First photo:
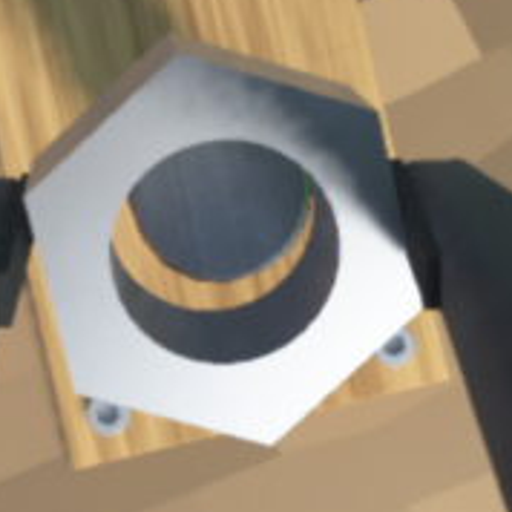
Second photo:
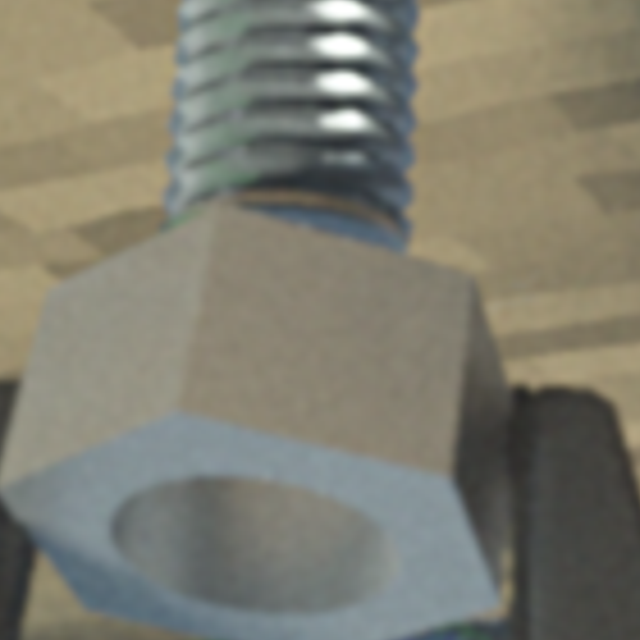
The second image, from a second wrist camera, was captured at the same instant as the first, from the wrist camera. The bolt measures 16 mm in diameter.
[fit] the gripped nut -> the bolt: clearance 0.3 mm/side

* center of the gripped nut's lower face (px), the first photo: (210, 210)
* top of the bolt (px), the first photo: (219, 190)
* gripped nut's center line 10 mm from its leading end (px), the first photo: (221, 241)
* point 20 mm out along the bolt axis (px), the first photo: (220, 187)
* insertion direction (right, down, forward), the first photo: [0.00, 0.04, 1.00]
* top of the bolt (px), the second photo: (285, 256)
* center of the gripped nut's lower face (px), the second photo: (290, 347)
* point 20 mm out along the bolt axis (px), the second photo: (267, 572)
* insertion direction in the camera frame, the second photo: [0.00, -0.91, 0.41]
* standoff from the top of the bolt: 6.6 mm
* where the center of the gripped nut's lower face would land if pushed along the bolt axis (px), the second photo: (295, 246)
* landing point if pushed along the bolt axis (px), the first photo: (210, 210)
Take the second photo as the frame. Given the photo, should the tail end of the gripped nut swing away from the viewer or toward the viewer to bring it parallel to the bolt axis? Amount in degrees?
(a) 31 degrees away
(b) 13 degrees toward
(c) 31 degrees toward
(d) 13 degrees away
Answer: d
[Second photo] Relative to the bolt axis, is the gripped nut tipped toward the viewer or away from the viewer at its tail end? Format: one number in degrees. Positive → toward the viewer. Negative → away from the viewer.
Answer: 13
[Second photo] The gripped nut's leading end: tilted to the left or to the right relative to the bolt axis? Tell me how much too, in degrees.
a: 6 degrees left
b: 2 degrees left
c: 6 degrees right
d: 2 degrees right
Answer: c
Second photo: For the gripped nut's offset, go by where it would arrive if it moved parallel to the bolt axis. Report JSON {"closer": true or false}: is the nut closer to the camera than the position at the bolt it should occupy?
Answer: {"closer": true}
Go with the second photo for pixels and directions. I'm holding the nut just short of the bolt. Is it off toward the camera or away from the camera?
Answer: It's off toward the camera.
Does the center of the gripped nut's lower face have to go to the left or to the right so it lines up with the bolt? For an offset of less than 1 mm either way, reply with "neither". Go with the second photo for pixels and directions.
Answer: neither
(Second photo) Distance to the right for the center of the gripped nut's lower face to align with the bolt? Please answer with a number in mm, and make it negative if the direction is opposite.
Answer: -0.6
